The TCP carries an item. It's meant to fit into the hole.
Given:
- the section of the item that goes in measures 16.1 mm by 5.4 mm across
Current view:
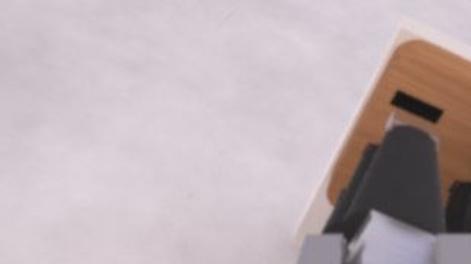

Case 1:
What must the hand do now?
It's lined up and straight, so slide it straight in.
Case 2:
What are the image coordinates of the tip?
(413, 124)
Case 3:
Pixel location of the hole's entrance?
(417, 107)
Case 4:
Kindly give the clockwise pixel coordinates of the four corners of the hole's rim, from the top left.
(397, 89), (444, 110), (435, 124), (389, 104)
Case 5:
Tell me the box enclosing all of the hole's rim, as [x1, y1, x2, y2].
[389, 89, 444, 124]
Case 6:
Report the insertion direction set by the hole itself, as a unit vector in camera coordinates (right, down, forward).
[0.12, -0.66, 0.74]
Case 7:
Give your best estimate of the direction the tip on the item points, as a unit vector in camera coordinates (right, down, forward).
[0.12, -0.66, 0.74]
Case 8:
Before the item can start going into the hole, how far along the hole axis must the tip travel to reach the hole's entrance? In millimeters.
9.4 mm
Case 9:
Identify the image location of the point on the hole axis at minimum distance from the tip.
(414, 123)
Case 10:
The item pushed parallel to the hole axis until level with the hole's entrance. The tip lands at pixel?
(416, 108)
